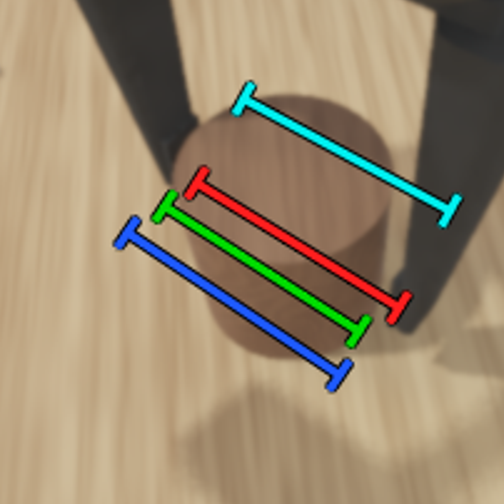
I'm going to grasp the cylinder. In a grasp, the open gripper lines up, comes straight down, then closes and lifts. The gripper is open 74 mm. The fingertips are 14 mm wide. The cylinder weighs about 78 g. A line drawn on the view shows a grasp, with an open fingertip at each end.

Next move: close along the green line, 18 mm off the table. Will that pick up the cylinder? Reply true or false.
true
